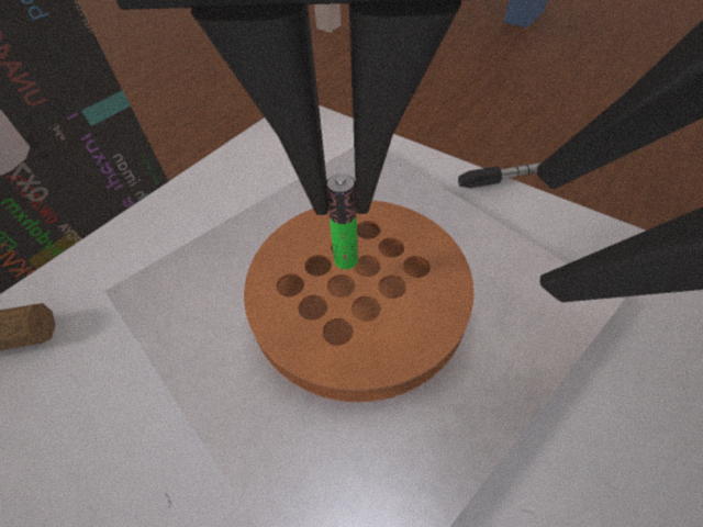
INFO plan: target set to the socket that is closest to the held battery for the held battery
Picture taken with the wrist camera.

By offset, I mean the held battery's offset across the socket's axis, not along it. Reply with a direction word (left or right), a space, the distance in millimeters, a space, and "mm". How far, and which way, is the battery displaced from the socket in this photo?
right 3.2 mm
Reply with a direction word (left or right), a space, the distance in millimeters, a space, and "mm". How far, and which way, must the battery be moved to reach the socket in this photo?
left 3.2 mm
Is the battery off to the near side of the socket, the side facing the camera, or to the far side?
far
